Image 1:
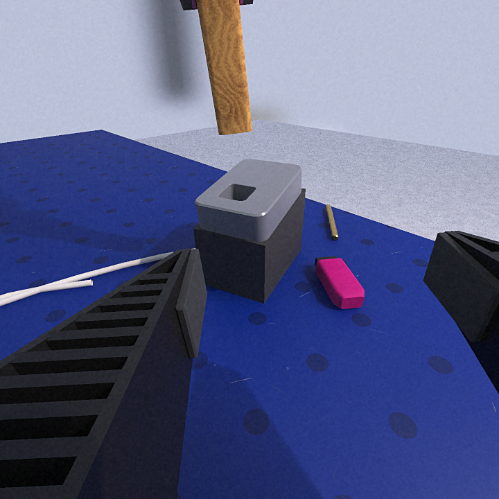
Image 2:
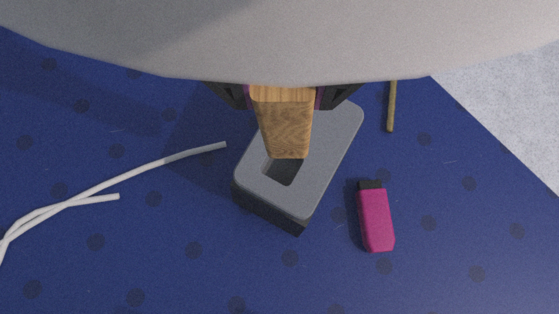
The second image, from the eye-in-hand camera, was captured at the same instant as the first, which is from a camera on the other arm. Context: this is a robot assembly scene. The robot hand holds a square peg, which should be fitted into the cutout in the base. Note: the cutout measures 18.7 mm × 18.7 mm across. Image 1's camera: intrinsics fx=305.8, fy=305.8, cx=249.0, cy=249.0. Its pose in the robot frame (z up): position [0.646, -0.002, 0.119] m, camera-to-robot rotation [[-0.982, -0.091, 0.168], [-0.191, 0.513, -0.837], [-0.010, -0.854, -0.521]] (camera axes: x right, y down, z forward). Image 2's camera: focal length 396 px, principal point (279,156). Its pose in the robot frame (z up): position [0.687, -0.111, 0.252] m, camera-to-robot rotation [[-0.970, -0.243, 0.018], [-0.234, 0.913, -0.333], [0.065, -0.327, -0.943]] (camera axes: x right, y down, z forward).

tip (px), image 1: (235,128)
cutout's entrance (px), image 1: (237,191)
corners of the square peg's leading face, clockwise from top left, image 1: (219,126), (250,122), (252,131), (218,135)
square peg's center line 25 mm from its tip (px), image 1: (228,78)
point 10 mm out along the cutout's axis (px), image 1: (235,176)
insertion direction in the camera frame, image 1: [0.07, 0.78, 0.62]
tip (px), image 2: (287,138)
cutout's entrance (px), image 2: (281,164)
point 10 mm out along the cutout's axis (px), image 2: (281,160)
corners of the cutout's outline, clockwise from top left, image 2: (275,141), (305,157), (288,187), (257,170)
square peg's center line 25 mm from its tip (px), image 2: (286,120)
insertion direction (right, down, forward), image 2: [0.00, 0.21, 0.98]
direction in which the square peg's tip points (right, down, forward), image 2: [0.04, 0.23, 0.97]
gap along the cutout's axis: 36.6 mm
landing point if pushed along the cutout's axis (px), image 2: (286,156)
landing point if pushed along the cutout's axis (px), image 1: (241,188)
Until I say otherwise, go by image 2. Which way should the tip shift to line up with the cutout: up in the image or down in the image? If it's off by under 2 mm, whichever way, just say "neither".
down
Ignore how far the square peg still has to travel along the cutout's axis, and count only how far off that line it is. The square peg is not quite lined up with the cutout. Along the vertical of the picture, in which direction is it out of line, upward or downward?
Upward
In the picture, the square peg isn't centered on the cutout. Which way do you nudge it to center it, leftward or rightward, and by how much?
Leftward, 2.6 mm
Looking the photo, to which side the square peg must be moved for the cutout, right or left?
Left
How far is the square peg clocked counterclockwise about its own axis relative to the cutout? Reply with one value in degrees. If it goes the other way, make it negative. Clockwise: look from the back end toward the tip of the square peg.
29
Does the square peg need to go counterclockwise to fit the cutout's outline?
No
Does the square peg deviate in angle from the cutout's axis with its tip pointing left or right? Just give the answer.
right
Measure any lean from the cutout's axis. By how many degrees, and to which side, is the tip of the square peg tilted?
2° to the right
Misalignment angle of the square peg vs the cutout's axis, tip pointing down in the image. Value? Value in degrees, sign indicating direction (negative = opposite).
1
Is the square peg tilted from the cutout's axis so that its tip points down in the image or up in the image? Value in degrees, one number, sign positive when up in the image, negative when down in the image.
-1
